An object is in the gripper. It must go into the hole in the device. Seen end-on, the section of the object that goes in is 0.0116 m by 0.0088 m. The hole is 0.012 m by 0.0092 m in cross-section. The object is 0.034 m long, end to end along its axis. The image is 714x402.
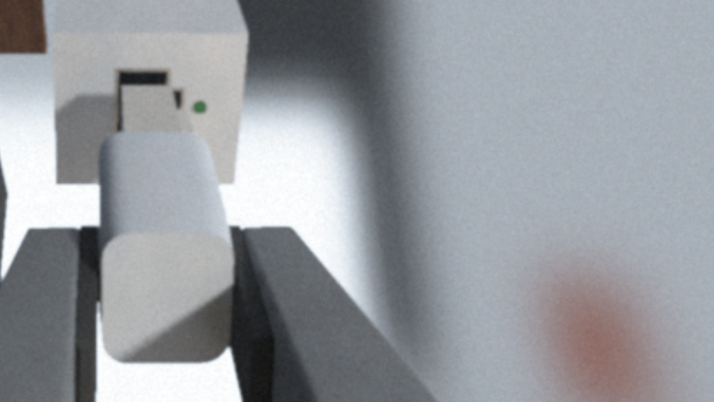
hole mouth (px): (141, 106)
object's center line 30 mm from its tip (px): (163, 271)
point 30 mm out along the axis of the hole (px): (154, 272)
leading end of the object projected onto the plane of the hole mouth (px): (142, 86)
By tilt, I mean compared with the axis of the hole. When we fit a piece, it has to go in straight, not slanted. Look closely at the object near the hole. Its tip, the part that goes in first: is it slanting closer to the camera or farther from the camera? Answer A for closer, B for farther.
B
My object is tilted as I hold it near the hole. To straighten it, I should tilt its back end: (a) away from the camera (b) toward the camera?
a
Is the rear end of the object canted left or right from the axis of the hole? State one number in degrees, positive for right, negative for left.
+1
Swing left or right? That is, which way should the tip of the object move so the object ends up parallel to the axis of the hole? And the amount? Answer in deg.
right, 1°
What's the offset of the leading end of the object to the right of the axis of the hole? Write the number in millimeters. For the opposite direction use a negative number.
+0.3
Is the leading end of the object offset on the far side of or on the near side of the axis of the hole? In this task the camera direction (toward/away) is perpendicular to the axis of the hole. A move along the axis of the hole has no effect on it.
near side
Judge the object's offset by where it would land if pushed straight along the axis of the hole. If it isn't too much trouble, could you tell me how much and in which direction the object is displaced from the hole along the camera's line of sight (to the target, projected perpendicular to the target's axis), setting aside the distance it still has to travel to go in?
3.4 mm toward the camera
